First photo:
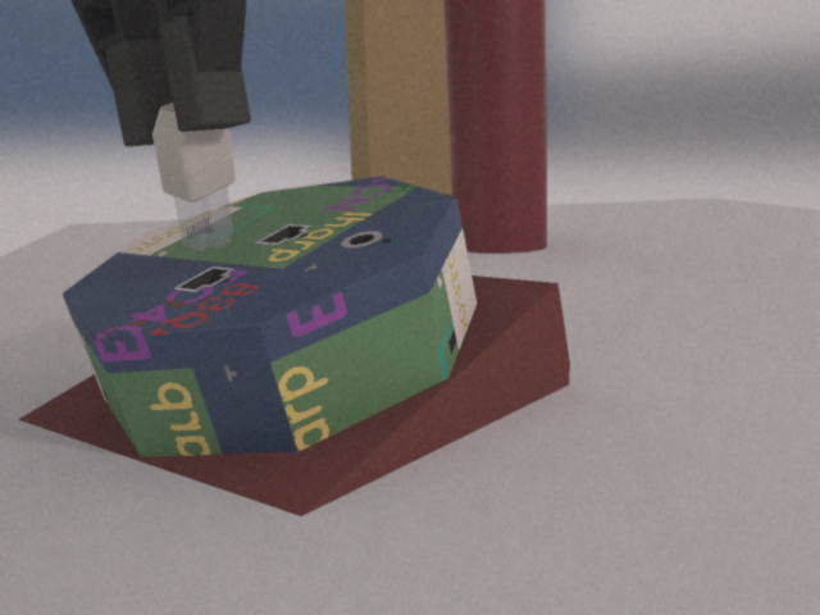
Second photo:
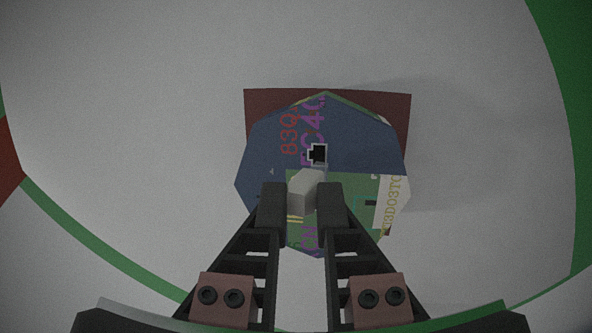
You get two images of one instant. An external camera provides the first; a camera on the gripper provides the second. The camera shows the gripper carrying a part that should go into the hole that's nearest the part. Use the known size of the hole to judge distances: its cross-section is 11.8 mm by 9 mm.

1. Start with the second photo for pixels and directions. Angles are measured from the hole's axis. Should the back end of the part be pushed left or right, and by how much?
Right, 14°

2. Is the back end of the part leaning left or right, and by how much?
Left, 14°

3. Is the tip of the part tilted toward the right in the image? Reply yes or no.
yes

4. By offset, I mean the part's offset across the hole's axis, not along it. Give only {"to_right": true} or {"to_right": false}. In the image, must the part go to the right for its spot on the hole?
{"to_right": false}

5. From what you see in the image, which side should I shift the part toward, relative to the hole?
The left

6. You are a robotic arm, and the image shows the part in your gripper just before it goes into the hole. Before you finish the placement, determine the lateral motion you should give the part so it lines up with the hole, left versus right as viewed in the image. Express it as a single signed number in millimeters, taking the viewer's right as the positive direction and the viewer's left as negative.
-3 mm

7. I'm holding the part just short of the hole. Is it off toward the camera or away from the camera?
It's off away from the camera.

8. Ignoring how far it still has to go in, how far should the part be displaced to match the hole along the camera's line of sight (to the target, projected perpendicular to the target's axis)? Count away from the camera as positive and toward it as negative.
-6 mm
